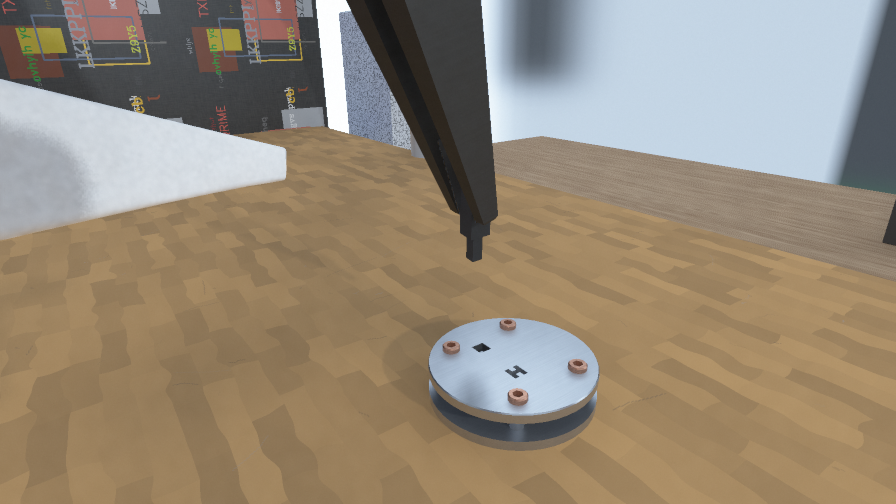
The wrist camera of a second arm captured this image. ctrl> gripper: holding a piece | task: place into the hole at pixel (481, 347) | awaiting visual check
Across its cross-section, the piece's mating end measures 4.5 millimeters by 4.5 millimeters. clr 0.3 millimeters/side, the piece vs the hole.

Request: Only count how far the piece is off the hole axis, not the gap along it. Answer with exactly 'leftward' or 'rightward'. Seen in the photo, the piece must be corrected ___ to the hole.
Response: rightward
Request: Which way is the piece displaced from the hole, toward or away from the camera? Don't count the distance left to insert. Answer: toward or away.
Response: away
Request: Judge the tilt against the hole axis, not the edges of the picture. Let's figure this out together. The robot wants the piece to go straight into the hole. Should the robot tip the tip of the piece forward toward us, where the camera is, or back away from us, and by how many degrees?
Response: Forward toward us, 6 degrees.
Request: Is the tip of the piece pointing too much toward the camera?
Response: No
